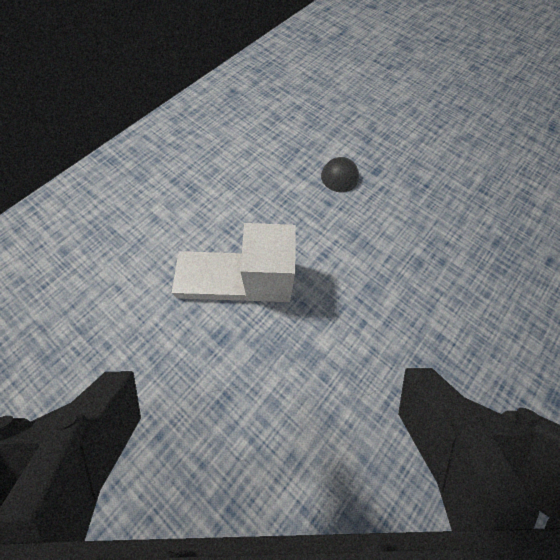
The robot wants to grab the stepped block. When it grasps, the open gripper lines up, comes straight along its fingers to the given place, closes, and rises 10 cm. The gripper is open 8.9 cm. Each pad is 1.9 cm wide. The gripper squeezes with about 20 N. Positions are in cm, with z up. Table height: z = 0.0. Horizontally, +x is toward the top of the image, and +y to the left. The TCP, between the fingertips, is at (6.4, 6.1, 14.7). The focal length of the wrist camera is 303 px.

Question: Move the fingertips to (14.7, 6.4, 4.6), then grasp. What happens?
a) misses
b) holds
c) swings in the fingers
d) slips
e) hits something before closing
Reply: b

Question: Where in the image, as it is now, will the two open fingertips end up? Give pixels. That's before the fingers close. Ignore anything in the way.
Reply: (208, 280) and (327, 279)

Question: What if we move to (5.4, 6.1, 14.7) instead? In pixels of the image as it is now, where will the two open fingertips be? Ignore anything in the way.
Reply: (132, 429) and (406, 425)

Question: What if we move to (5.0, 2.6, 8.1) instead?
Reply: (252, 429) and (420, 426)

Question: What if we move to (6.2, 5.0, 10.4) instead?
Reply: (198, 404) and (389, 401)

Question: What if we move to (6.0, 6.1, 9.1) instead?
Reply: (181, 407) and (359, 404)
